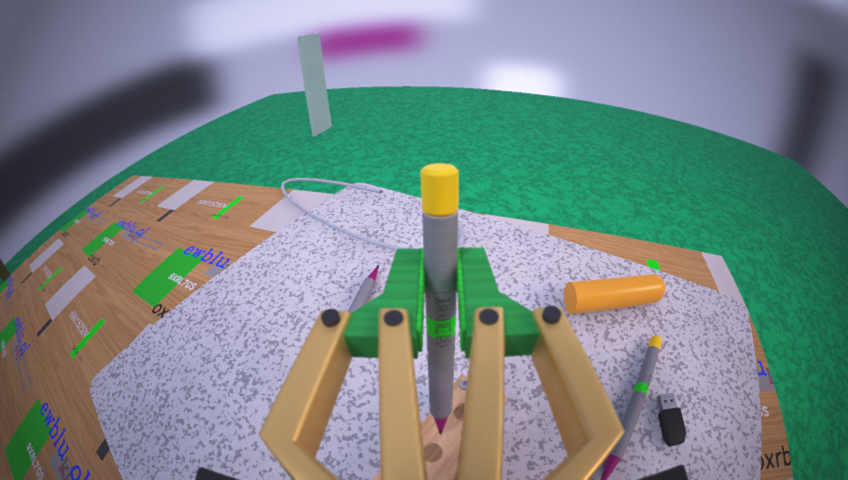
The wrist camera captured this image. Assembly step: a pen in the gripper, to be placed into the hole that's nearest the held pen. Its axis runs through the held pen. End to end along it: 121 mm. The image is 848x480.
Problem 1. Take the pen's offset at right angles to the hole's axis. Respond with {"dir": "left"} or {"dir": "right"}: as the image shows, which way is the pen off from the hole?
{"dir": "right"}
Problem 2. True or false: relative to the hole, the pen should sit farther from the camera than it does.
False
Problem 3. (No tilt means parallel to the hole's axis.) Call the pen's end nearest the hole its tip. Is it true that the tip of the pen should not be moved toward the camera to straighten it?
Yes
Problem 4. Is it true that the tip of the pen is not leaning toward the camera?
No
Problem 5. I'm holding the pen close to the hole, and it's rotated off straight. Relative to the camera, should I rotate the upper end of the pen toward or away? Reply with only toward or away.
toward
